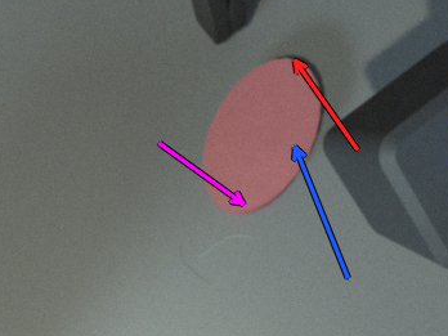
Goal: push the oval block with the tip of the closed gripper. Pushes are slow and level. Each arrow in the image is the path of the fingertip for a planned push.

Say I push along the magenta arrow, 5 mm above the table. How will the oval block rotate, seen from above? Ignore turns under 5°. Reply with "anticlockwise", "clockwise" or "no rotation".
anticlockwise
